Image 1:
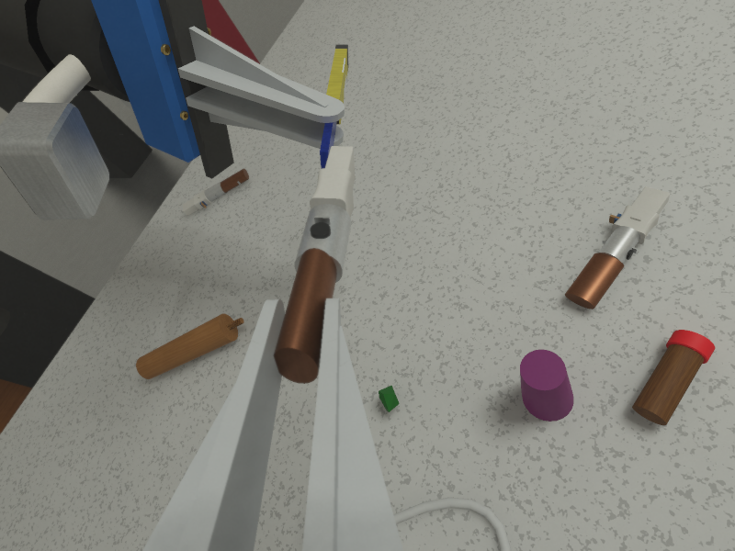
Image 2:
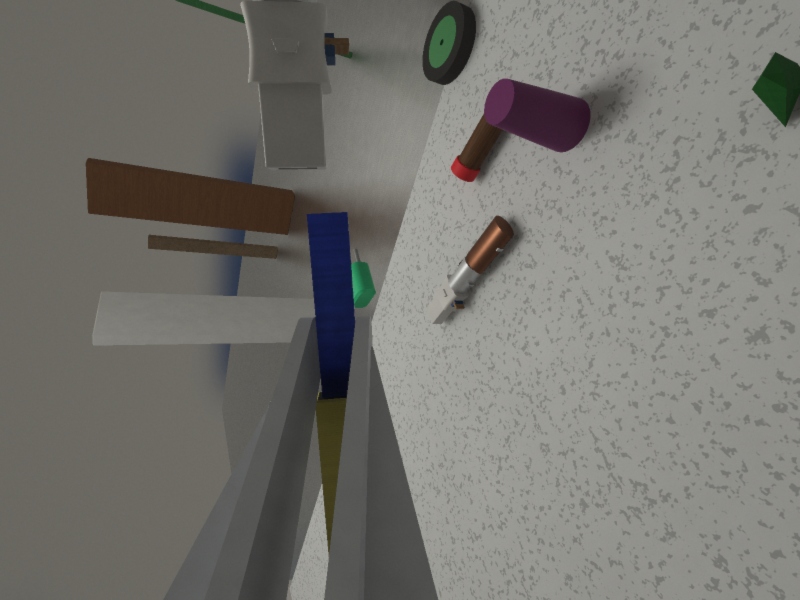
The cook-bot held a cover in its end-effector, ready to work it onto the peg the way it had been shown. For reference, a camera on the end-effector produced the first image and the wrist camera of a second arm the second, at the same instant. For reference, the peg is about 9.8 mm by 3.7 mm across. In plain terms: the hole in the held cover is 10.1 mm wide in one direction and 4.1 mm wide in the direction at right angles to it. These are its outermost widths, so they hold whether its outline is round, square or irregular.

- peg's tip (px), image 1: [324, 161]
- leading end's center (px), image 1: [343, 162]
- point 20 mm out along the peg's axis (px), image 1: [320, 188]
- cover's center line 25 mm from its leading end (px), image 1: [334, 201]
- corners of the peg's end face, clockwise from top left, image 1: [319, 151], [328, 151], [329, 171], [321, 171]
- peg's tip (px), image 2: [327, 213]
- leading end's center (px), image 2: [297, 168]
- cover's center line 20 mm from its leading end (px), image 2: [291, 84]
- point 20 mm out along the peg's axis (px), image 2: [320, 127]
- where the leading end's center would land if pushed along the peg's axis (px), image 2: [301, 216]
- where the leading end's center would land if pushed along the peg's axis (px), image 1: [345, 146]

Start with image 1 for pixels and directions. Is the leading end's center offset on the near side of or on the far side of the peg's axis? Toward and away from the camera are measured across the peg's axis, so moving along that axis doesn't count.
near side

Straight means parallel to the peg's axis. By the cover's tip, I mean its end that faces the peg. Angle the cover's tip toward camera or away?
away

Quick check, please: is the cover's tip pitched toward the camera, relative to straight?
Yes

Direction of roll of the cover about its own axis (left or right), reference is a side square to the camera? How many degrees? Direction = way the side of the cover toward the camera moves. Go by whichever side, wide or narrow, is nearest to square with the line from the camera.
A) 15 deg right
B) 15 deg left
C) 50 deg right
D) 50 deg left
B

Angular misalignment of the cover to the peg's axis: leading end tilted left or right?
right

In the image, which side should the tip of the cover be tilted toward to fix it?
Left

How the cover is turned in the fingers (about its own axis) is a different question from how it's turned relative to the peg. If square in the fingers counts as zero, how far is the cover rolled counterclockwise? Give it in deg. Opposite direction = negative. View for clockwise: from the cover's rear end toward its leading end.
2

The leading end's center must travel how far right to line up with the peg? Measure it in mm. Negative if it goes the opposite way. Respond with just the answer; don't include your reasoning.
-7.7

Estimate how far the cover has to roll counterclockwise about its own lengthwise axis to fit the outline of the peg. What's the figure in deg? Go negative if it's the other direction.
-2
